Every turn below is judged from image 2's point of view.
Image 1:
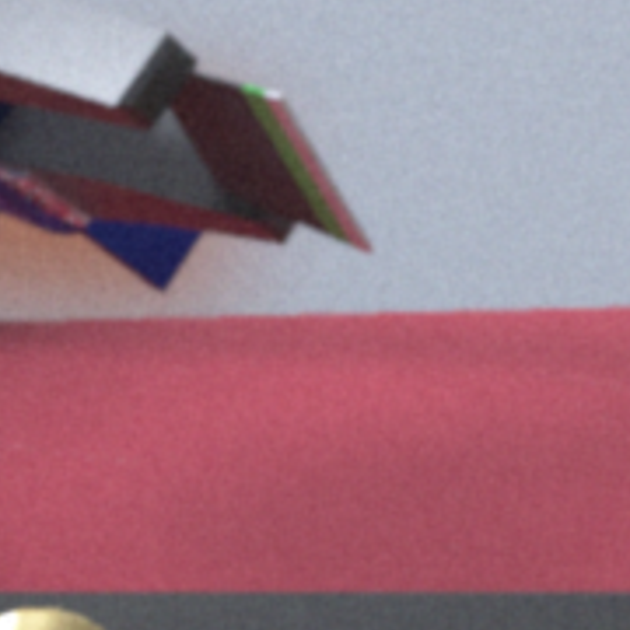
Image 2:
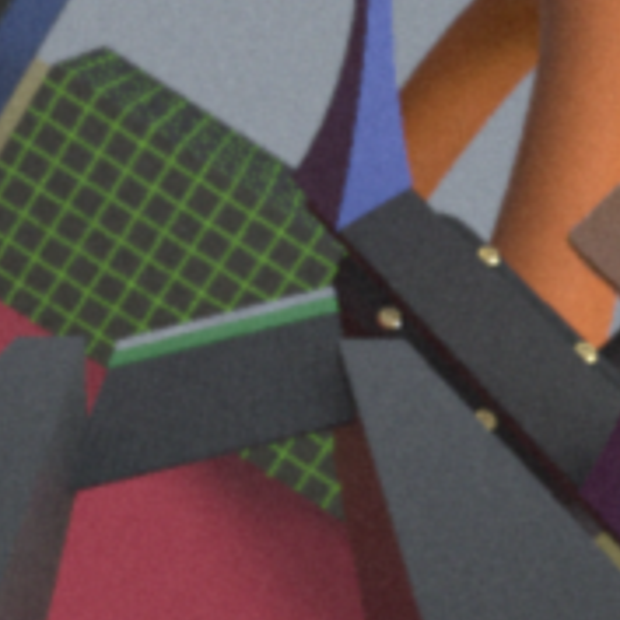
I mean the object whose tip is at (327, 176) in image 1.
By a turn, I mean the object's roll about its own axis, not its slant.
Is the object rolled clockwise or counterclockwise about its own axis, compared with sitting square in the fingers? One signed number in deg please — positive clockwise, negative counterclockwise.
-16.2
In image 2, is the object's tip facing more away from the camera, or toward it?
away
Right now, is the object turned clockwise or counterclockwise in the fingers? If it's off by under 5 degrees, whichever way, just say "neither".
counterclockwise
